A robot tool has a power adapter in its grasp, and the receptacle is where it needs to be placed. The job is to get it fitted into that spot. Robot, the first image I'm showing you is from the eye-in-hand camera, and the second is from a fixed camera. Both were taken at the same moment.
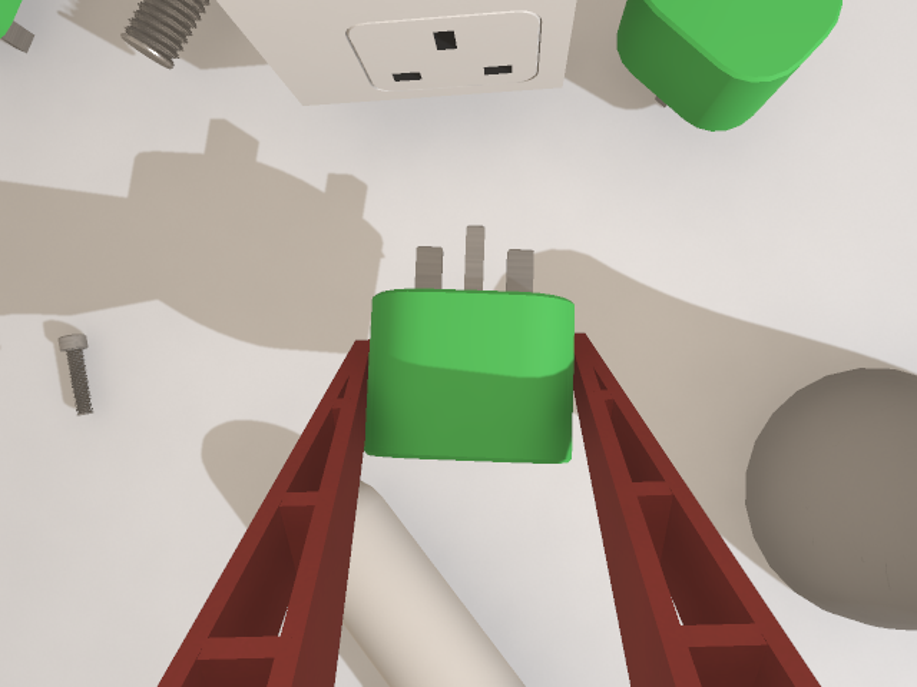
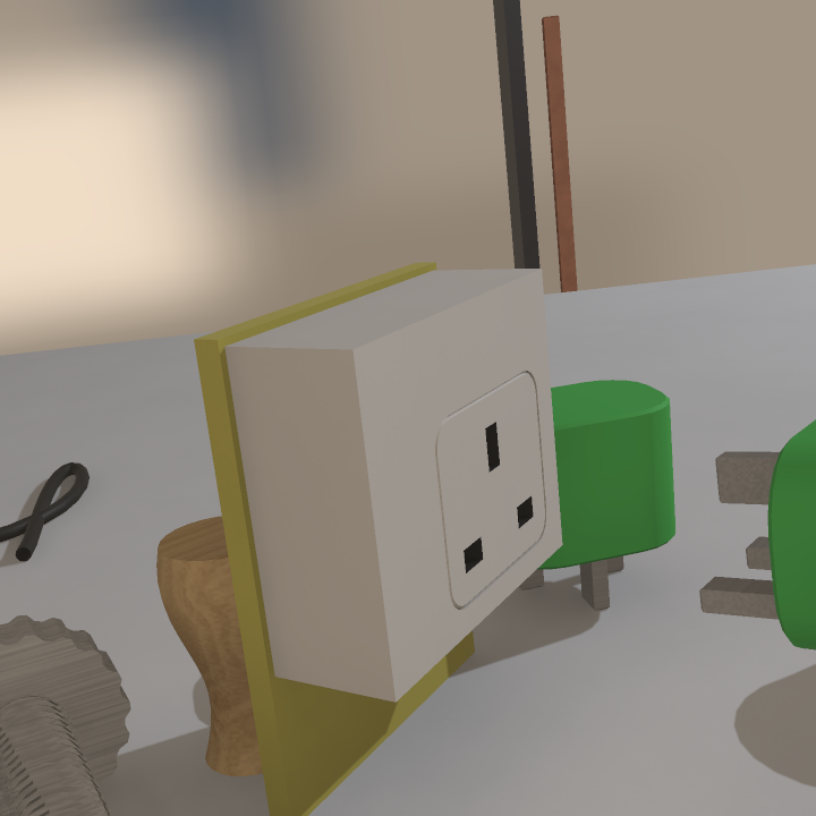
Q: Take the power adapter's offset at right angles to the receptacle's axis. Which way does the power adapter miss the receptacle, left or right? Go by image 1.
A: right

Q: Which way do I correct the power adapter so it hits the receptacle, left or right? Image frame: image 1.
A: left

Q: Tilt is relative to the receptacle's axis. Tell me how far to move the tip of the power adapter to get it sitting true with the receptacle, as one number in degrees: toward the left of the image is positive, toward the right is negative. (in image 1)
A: 4°

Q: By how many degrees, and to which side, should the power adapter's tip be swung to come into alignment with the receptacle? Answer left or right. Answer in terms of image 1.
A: 4 degrees, left

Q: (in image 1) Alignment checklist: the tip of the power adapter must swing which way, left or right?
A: left

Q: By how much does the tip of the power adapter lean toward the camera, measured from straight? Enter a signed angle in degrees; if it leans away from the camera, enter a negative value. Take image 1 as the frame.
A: -5°

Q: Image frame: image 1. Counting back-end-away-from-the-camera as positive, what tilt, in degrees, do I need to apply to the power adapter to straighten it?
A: 5 degrees

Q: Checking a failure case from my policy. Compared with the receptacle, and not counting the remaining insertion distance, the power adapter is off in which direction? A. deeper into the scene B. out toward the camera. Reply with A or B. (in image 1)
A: A

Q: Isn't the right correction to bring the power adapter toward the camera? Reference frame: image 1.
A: Yes
